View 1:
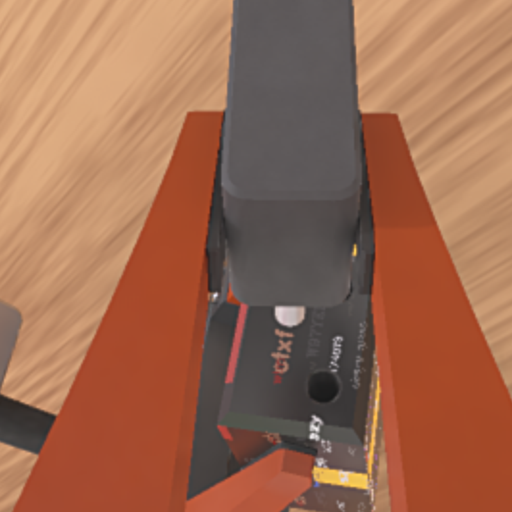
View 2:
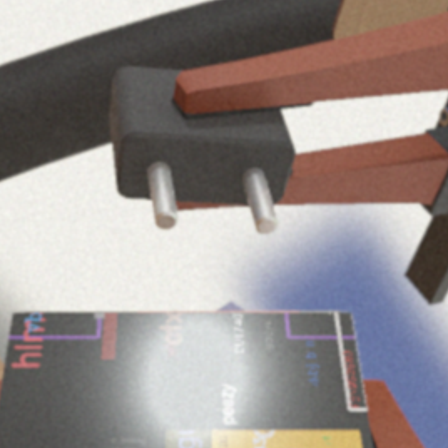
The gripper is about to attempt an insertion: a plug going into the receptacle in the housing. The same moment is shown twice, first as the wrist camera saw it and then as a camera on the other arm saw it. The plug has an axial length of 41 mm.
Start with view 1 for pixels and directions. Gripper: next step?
Swing the plug's tail end 7° left and 5° to the near side, pivoting on its tip. Roll it 9° clockwise, as seen from its tail end. Shift the plug 4.0 mm right and 1.6 mm to the near side. Then push it straight in.
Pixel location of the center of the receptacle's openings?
(330, 335)
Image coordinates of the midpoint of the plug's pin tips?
(290, 259)
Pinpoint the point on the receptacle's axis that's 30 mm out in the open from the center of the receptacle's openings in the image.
(318, 263)
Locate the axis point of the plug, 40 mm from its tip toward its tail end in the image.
(292, 84)
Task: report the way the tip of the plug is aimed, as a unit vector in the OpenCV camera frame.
[0.01, 0.62, 0.78]
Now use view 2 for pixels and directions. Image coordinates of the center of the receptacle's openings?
(222, 371)
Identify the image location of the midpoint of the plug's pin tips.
(217, 224)
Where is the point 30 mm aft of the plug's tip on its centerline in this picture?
(197, 132)
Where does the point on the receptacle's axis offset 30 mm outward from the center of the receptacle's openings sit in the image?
(217, 241)
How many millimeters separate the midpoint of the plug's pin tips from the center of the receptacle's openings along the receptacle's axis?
30.0 mm
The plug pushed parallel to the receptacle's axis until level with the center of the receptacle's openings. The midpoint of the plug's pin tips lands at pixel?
(222, 355)
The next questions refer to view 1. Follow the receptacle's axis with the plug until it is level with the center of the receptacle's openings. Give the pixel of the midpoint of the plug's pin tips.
(306, 331)
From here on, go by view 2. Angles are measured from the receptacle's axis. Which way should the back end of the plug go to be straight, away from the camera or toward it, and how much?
Toward the camera, 5 degrees.
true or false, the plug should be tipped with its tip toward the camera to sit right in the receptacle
false
